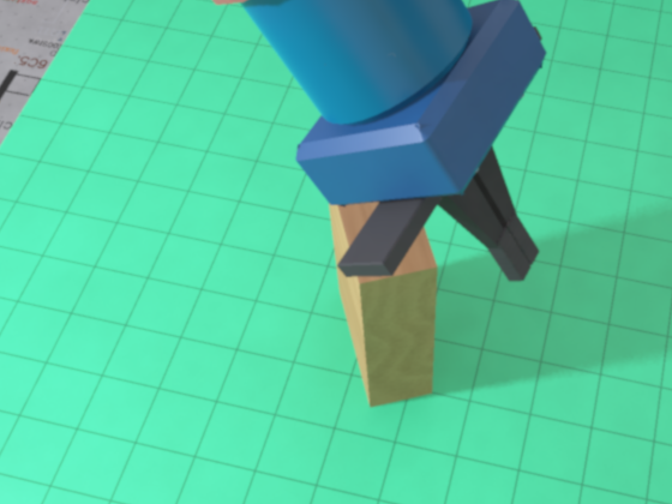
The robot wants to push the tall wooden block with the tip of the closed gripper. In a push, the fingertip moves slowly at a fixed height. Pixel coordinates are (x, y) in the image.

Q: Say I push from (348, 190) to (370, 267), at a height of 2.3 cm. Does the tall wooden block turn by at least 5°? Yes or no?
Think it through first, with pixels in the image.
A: In the image, it goes mostly down.
The center of mass is at (381, 281). Projected to the push's height, it's at (383, 314).
The push's line passes through the center of mass.
Pushing down, through the center of mass, slides it with almost no turn.
Answer: No
